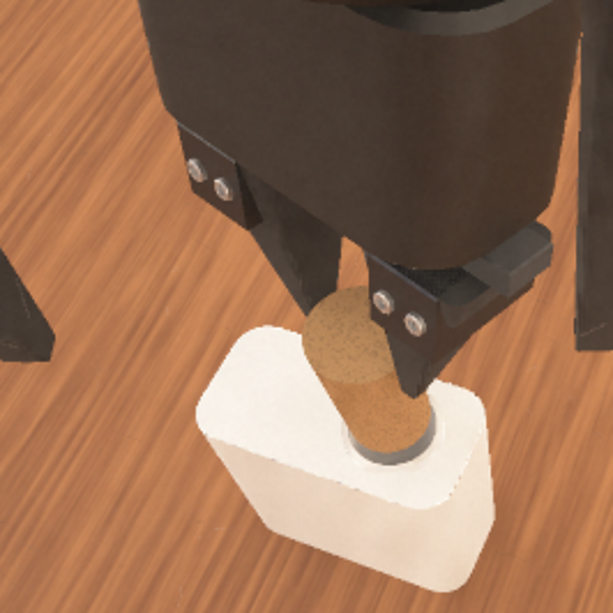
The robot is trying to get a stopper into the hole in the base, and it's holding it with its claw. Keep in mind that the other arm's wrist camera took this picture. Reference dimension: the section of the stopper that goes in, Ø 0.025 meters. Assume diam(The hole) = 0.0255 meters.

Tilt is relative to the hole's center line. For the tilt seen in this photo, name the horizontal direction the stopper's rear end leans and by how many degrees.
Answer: Left, 3°

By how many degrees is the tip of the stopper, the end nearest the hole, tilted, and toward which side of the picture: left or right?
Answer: 3° to the right

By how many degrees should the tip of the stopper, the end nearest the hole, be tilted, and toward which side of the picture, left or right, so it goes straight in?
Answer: 3° to the left

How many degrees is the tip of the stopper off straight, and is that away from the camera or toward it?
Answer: 3°, away from the camera
